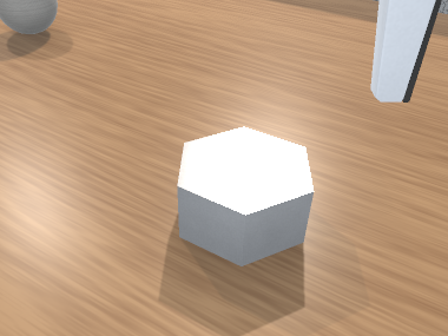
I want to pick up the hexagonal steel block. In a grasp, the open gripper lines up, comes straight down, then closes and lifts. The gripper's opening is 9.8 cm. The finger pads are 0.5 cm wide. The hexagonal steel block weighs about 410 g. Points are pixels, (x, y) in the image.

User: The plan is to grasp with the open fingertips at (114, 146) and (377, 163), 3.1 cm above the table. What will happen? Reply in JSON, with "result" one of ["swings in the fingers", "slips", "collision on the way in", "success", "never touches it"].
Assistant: {"result": "never touches it"}
